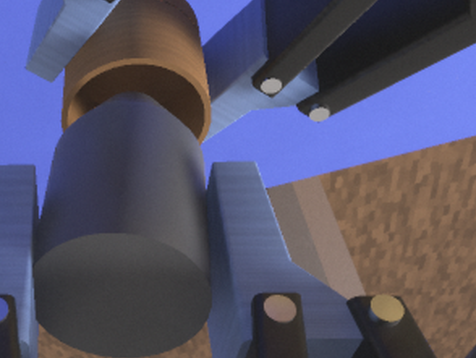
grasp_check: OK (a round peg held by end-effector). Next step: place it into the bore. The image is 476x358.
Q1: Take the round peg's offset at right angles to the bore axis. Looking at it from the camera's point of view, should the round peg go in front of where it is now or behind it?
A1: behind

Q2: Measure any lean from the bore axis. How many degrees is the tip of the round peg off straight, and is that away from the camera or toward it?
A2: 6°, away from the camera

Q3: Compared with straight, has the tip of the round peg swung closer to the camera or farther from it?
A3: farther

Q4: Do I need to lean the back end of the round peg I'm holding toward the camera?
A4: No.

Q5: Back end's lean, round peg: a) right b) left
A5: b

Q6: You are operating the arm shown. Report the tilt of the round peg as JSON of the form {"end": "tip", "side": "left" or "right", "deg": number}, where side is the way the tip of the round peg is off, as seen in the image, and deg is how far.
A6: {"end": "tip", "side": "right", "deg": 3}

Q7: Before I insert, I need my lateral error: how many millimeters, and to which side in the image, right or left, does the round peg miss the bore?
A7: 1.0 mm, left

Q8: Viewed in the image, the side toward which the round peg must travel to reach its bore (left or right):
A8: Right
